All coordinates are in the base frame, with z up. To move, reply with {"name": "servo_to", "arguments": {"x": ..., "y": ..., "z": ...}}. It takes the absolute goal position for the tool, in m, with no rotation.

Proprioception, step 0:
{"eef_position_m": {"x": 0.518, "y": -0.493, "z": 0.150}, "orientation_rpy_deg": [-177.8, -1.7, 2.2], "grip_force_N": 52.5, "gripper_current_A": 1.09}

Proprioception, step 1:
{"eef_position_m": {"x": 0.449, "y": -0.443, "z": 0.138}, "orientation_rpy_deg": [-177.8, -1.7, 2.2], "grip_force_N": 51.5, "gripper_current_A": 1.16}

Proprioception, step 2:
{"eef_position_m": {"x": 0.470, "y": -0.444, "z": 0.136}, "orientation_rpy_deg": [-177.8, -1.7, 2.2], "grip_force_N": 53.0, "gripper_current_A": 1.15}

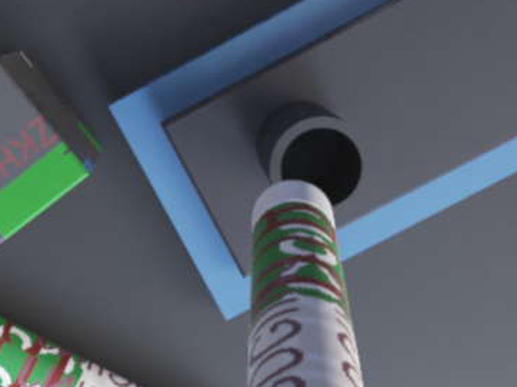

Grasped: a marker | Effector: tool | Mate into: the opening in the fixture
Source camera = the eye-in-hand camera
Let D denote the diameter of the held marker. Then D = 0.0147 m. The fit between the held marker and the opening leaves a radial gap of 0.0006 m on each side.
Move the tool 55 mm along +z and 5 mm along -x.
{"name": "servo_to", "arguments": {"x": 0.465, "y": -0.444, "z": 0.191}}

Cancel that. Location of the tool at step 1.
{"x": 0.449, "y": -0.443, "z": 0.138}

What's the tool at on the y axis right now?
-0.444 m
